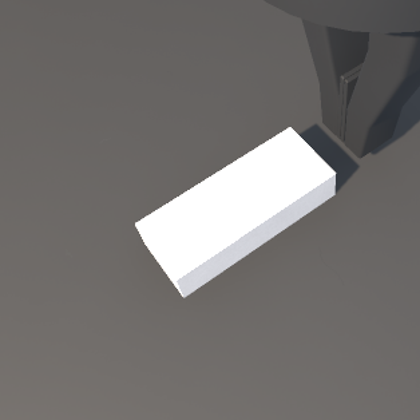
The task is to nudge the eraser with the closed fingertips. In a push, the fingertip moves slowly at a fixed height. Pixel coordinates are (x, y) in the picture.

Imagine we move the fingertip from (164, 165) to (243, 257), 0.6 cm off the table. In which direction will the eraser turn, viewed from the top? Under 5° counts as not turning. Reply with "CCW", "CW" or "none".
CCW
